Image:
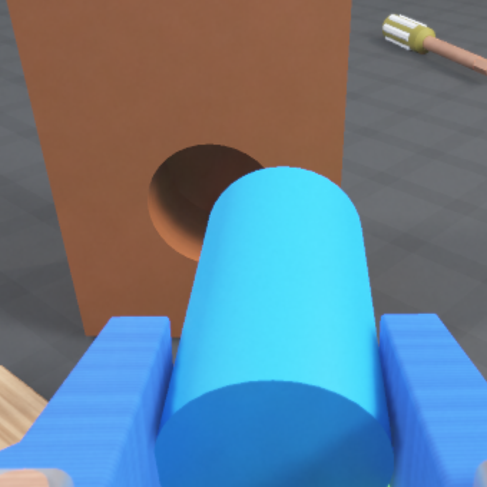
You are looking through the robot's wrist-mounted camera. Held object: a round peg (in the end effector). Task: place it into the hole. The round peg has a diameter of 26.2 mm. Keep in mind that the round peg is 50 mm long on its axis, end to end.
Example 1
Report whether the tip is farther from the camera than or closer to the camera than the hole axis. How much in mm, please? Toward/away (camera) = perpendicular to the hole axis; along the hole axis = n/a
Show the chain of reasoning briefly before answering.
Tip at [284, 239], hole at [215, 208]
Gap along the axis ≈ 31.7 mm
Pushed straight in, it lands at [288, 162]
Its miss has a component of 57.3 px closer to the camera
Scale that way ≈ 4.3 px/mm
Offset = 57.3 / 4.3 = 13.3 mm
Answer: closer, 13.3 mm
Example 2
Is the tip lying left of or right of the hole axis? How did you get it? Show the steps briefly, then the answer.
Tip at [284, 239], hole at [215, 208]
Gap along the axis ≈ 31.7 mm
Pushed straight in, it lands at [288, 162]
Its miss has a component of 65.8 px right
Scale that way ≈ 4.73 px/mm
Offset = 65.8 / 4.73 = 13.9 mm
Answer: right
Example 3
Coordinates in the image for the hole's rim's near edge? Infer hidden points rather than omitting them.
[222, 145]
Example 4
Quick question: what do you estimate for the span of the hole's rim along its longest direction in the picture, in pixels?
136 px
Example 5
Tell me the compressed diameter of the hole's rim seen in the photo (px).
118 px
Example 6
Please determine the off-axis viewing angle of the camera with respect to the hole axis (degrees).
28°
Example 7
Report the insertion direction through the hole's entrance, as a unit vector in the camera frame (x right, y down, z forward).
[-0.01, -0.61, 0.79]
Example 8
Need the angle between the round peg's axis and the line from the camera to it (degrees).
30°
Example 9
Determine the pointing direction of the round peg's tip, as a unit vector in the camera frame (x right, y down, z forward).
[-0.01, -0.61, 0.79]
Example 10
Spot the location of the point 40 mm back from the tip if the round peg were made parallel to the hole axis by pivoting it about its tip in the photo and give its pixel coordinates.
[277, 406]
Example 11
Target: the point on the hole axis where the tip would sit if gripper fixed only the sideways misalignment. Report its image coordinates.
[196, 290]
